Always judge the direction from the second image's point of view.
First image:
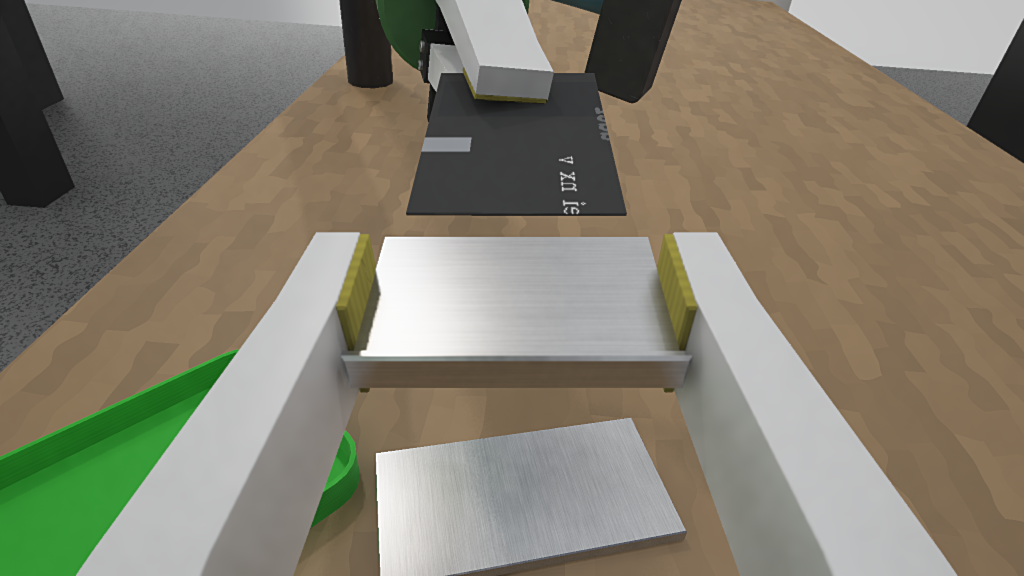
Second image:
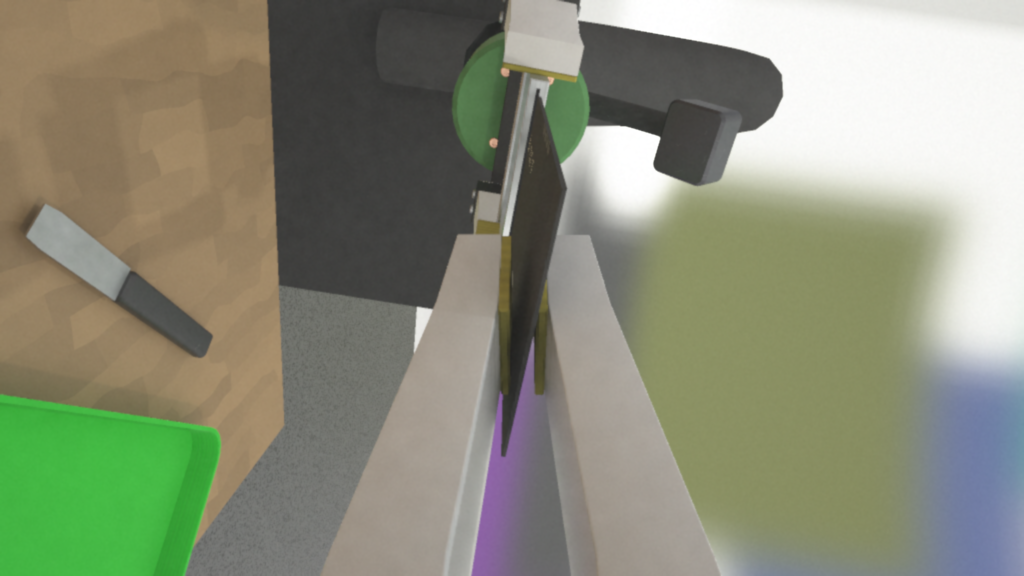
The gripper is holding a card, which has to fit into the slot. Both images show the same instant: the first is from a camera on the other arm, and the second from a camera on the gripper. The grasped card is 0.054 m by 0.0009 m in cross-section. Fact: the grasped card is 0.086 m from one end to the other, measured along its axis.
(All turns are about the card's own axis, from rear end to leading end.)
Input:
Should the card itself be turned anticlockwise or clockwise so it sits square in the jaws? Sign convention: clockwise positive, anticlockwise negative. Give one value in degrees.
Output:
-10
